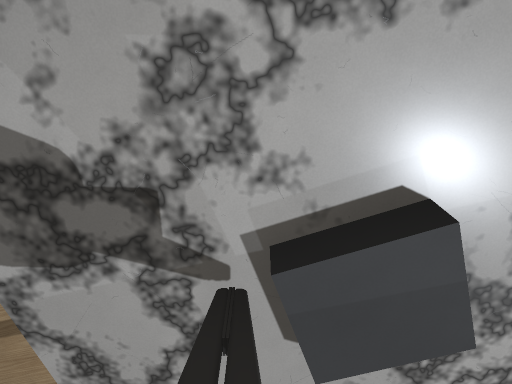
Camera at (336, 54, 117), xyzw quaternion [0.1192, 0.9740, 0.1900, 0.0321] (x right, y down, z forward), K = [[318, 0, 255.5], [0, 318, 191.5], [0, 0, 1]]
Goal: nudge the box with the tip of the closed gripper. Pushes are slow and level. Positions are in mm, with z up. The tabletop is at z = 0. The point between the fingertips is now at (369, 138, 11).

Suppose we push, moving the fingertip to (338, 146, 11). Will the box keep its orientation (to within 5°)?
Yes

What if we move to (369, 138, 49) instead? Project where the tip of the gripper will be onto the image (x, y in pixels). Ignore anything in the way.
(221, 379)
